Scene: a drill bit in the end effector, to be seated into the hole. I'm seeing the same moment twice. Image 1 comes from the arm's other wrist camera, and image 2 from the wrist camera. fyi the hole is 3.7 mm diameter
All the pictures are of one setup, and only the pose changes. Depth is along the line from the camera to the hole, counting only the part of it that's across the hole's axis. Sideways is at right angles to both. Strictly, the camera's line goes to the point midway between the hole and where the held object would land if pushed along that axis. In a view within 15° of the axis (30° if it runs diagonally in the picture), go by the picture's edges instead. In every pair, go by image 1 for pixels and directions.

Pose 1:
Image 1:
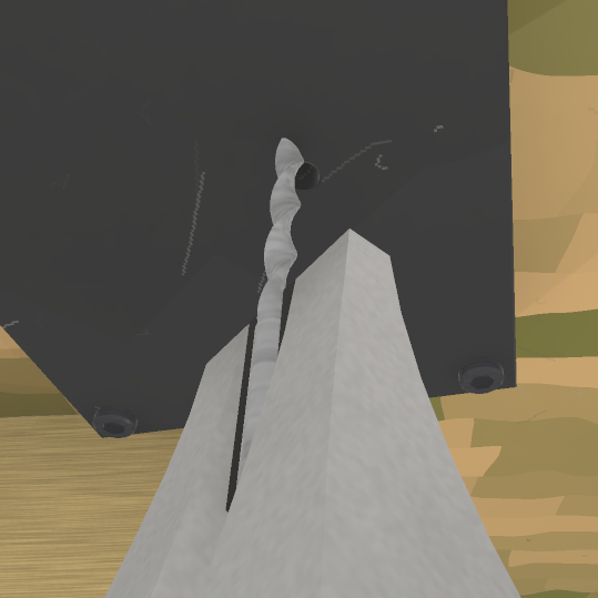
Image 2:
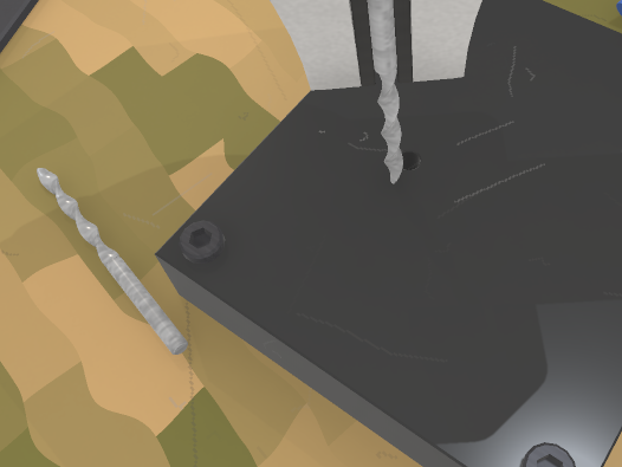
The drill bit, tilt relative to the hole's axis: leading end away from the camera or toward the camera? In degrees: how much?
2.3 degrees away
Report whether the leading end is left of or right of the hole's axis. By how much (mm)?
1.5 mm left
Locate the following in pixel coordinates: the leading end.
(290, 148)
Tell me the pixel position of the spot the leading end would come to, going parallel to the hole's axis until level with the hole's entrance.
(291, 144)

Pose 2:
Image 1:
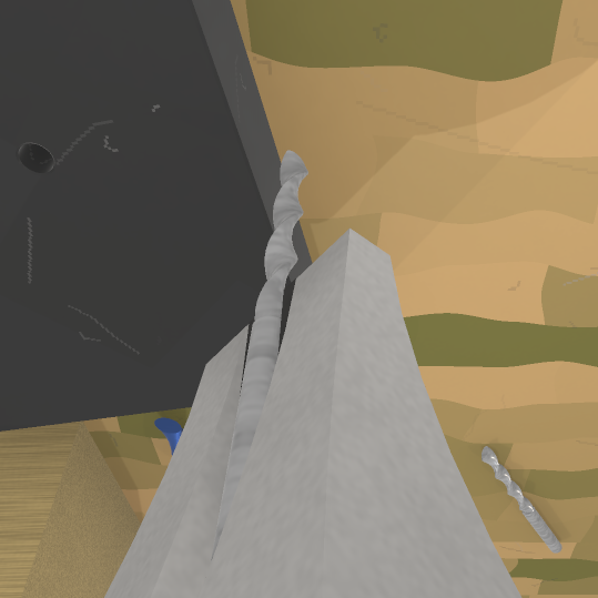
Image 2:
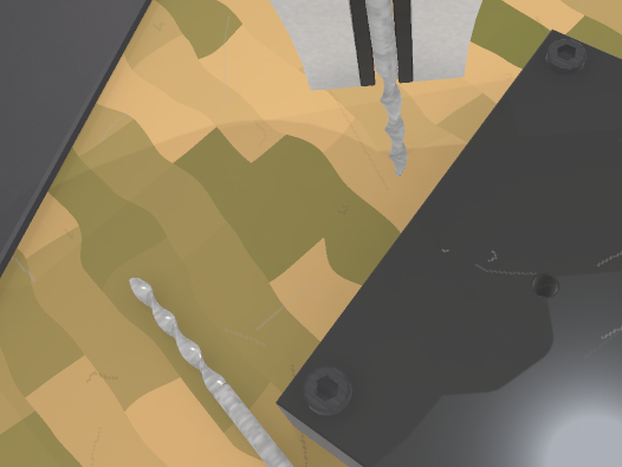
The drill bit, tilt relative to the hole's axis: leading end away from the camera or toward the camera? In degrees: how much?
1.3 degrees away
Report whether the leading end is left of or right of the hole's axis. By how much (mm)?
25.5 mm right
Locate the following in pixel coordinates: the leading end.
(295, 161)
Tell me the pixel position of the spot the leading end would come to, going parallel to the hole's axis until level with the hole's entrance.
(297, 149)

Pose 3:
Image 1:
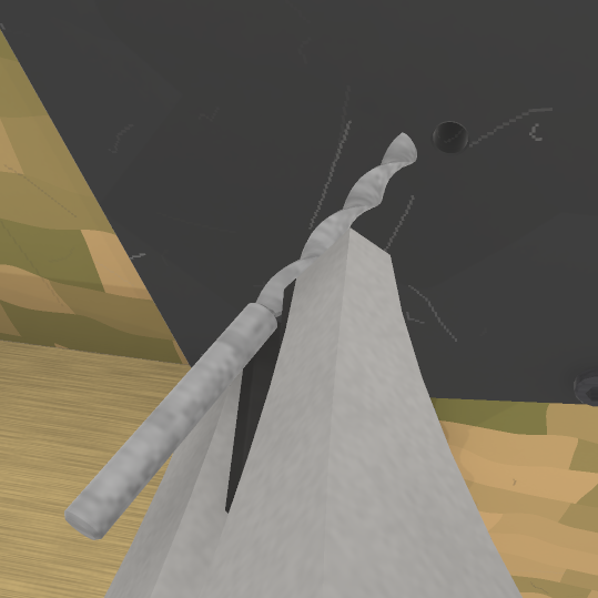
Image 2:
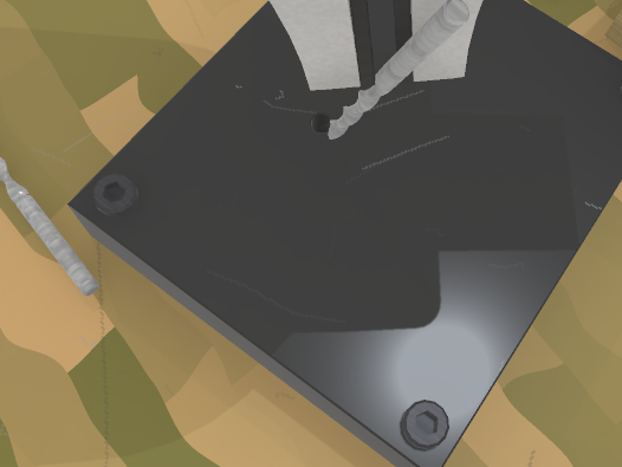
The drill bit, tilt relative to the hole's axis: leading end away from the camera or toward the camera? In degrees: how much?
4.4 degrees toward
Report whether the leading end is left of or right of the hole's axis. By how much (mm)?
4.0 mm left
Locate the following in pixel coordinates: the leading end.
(408, 145)
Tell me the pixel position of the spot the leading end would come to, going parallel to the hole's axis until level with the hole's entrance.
(415, 124)
